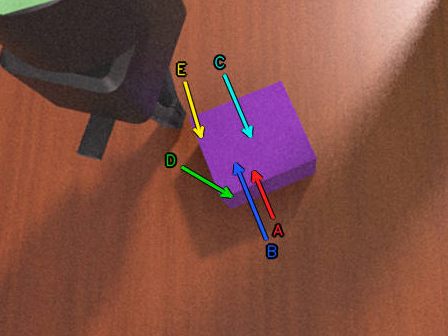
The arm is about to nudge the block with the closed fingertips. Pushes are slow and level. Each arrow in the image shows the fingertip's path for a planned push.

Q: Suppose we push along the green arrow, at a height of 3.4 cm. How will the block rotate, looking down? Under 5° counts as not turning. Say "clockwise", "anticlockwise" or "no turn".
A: anticlockwise
